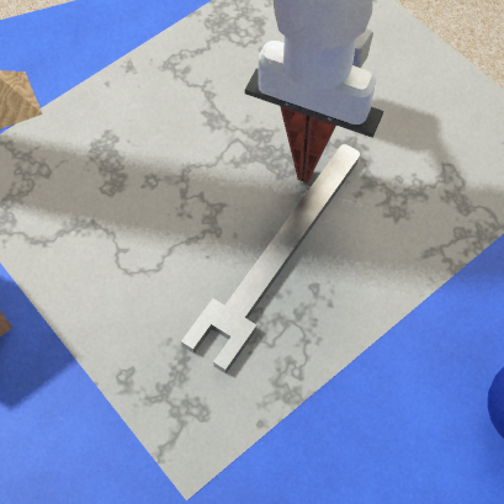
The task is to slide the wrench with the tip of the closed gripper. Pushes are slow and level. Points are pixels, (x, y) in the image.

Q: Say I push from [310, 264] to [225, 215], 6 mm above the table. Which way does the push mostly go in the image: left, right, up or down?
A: left

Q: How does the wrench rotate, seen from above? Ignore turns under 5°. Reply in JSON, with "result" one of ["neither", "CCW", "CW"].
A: {"result": "CCW"}
